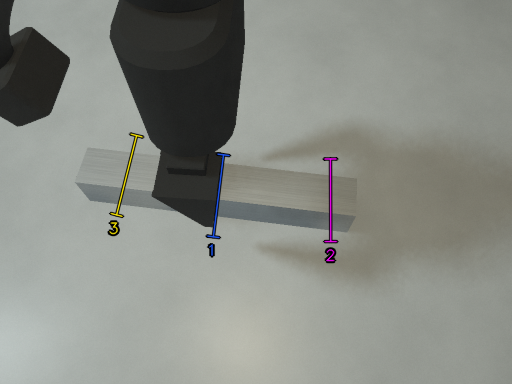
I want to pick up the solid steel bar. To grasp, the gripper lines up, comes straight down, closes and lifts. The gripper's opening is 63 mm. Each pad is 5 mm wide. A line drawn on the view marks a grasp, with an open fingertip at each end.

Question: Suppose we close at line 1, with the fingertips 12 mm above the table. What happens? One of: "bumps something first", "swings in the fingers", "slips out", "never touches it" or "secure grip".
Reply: secure grip
